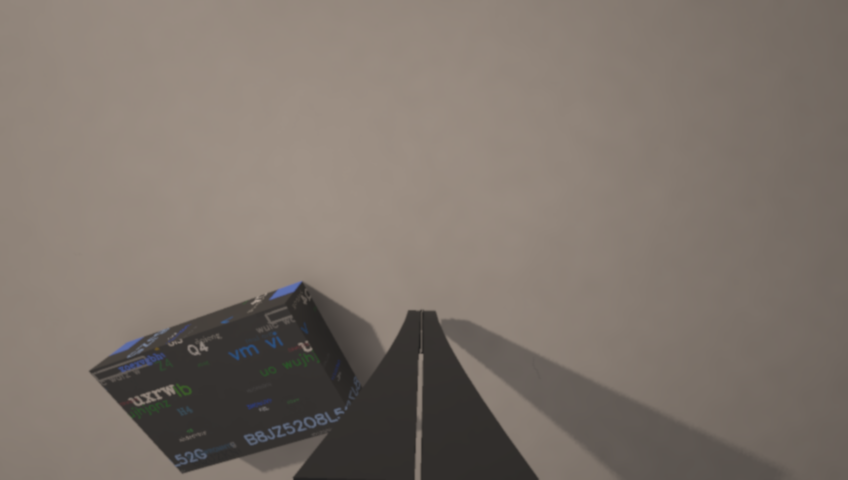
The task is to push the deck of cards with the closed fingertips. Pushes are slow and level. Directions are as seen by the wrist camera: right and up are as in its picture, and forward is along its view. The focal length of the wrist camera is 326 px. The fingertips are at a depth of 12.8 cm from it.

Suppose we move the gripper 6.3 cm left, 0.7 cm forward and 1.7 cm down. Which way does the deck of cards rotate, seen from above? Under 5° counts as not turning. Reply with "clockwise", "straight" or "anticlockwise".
anticlockwise

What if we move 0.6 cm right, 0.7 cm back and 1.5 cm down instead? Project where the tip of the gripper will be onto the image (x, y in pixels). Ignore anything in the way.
[439, 361]
